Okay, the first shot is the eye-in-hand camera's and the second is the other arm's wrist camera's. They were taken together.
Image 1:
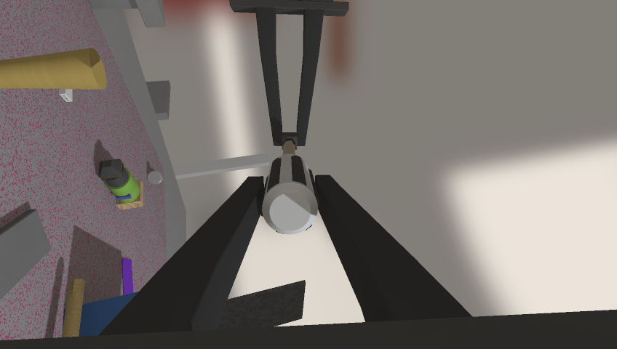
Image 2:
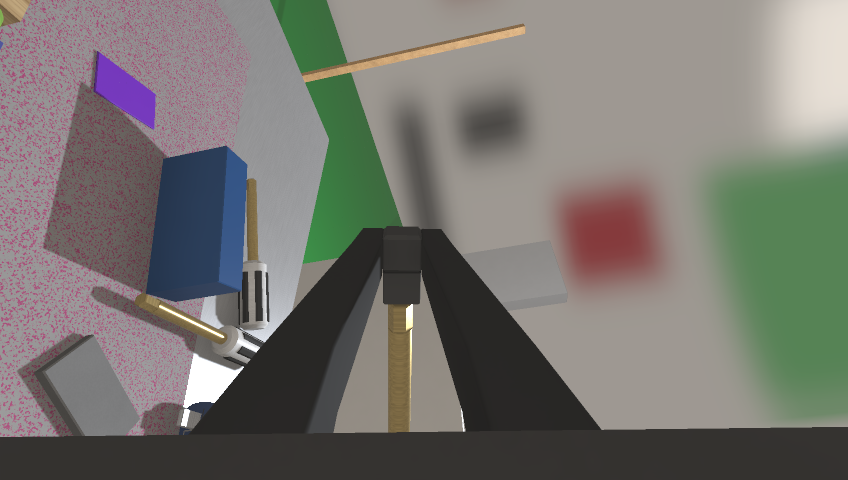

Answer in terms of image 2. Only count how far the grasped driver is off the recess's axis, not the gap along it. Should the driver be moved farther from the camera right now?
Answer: No

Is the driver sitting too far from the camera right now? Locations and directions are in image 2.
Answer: Yes
